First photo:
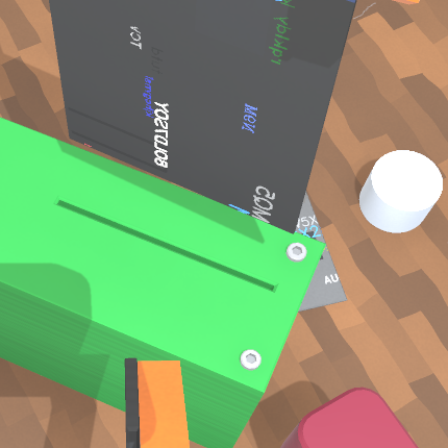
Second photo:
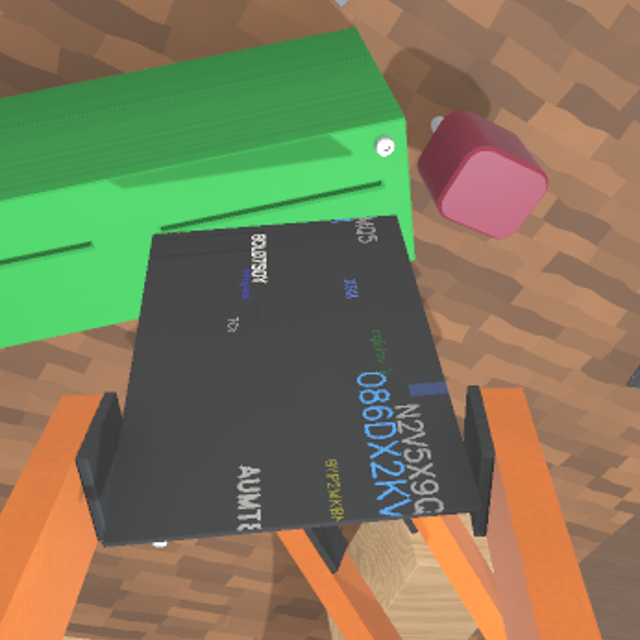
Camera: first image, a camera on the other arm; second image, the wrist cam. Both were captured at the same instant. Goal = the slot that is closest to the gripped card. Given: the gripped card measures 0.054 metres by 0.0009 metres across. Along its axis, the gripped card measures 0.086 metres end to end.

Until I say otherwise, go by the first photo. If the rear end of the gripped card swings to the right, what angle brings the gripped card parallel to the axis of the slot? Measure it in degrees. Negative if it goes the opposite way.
4
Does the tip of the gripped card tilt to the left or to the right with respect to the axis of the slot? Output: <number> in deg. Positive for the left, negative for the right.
-4
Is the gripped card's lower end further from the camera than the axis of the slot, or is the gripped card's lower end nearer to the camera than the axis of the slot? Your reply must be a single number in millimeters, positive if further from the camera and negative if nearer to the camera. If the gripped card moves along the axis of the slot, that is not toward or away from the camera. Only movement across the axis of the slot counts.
5
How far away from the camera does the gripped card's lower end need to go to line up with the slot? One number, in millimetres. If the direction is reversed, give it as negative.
-5
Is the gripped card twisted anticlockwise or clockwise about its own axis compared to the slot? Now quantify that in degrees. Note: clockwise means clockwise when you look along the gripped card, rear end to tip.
clockwise, 5 degrees
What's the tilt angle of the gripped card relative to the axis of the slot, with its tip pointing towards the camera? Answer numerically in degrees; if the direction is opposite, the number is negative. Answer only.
4
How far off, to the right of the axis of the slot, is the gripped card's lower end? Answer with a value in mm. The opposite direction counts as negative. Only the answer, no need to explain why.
1
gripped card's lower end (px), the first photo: [177, 183]
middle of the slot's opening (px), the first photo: [163, 242]
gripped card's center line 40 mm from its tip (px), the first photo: [182, 36]
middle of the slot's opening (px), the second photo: [271, 207]
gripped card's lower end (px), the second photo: [275, 225]
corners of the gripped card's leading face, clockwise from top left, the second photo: [159, 233], [390, 214], [390, 218], [159, 236]
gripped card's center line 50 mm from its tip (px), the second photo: [284, 368]
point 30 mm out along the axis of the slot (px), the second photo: [288, 279]
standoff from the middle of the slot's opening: 17 mm
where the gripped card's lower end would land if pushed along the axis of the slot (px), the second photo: [266, 187]
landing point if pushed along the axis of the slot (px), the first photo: [172, 223]
